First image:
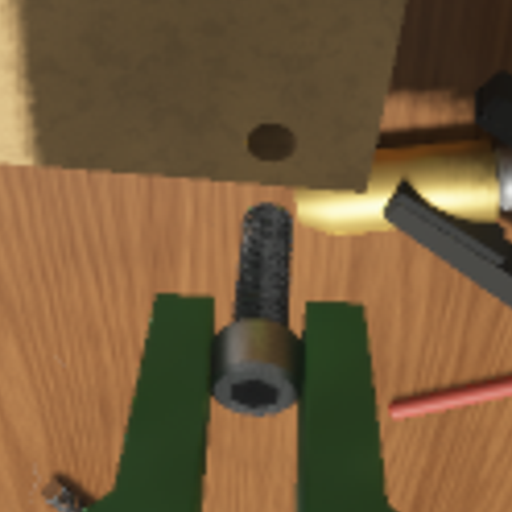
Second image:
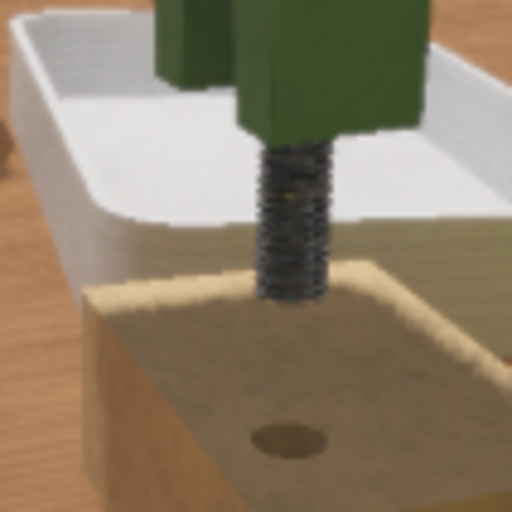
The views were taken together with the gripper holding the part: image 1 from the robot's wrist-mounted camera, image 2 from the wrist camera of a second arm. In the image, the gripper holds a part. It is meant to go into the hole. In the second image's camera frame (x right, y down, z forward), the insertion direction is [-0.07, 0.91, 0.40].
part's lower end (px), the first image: [268, 219]
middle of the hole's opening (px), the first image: [271, 142]
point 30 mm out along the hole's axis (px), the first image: [266, 277]
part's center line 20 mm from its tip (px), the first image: [260, 321]
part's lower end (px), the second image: [290, 293]
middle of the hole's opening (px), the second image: [289, 440]
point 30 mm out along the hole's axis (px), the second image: [306, 173]
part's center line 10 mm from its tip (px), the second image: [294, 200]
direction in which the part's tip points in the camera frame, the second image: [-0.05, 0.92, 0.39]
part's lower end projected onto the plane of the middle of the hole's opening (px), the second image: [281, 441]
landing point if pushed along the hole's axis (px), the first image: [271, 147]
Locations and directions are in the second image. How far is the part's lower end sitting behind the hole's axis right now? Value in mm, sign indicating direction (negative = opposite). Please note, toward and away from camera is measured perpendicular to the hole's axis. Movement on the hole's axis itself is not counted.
-0.4
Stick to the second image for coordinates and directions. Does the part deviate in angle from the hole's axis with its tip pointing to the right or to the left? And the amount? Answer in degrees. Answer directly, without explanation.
1 degree right
